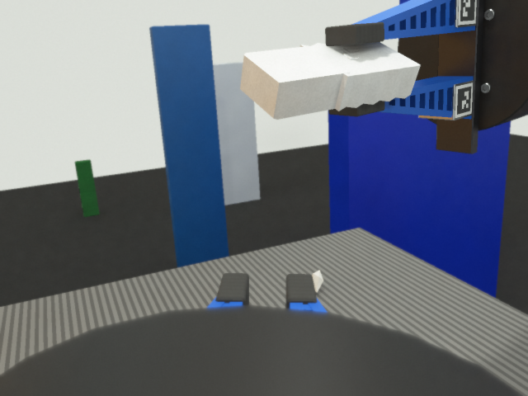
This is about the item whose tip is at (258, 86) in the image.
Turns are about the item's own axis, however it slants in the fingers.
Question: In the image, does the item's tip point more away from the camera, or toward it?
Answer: Toward
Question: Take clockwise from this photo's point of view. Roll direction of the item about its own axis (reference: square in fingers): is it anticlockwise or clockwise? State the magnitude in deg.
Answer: Clockwise, 23°
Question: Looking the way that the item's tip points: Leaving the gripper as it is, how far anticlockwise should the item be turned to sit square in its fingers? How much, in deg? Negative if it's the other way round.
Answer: -23
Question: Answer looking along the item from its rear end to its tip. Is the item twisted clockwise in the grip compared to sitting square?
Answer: No
